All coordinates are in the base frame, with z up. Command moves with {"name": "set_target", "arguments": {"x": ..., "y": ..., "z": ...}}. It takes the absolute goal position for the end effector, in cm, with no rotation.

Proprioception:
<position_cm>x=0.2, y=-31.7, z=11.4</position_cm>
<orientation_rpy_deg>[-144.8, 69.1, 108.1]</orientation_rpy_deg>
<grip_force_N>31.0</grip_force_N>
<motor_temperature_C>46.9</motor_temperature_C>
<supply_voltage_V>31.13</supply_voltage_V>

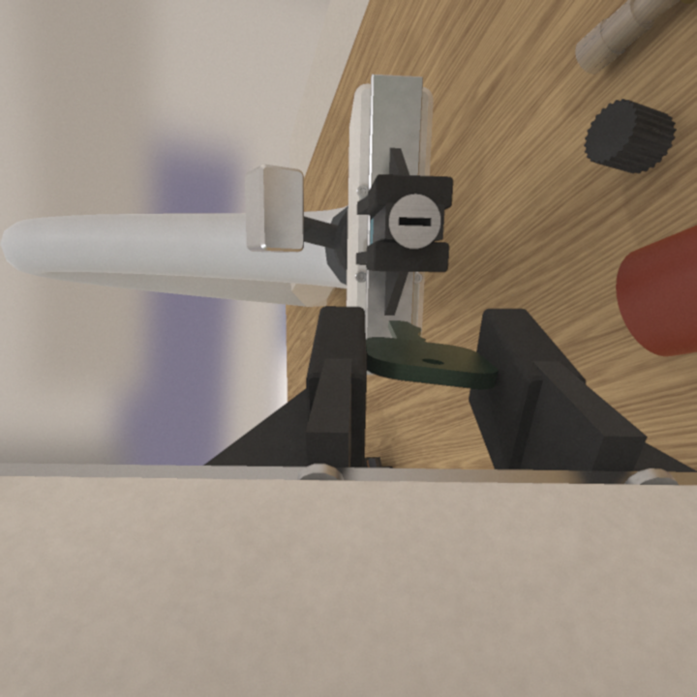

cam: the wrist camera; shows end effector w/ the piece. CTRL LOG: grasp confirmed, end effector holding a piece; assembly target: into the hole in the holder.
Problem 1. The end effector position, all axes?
x=0.2, y=-31.7, z=11.4
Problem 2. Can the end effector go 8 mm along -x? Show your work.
Now at x=0.2, y=-31.7, z=11.4
Move by x=-0.8, y=0.0, z=0.0
x: 0.2 - 0.8 = -0.6
y: -31.7 + 0.0 = -31.7
z: 11.4 + 0.0 = 11.4
So: {"name": "set_target", "arguments": {"x": -0.6, "y": -31.7, "z": 11.4}}
